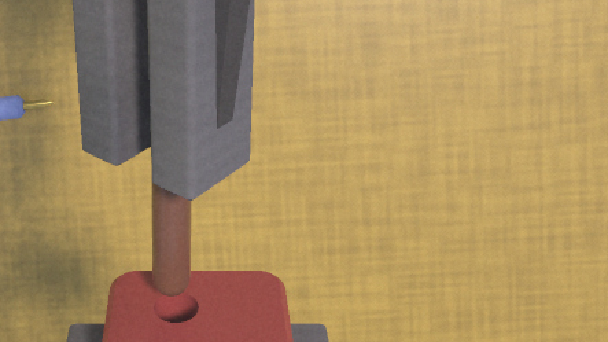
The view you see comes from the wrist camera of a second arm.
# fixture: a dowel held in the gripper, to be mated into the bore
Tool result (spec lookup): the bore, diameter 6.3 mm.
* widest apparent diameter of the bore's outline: 45 px
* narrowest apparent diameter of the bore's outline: 30 px
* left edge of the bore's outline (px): [153, 307]
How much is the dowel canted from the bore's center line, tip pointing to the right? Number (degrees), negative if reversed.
-1
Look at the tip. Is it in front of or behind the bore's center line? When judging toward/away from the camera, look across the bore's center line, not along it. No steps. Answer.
behind
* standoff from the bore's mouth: 2.0 mm
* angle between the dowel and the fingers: 1°
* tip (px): [171, 291]
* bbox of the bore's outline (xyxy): [153, 292, 198, 322]
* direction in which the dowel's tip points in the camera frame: [-0.02, 0.90, 0.43]
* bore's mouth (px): [176, 307]
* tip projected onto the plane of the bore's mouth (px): [171, 302]
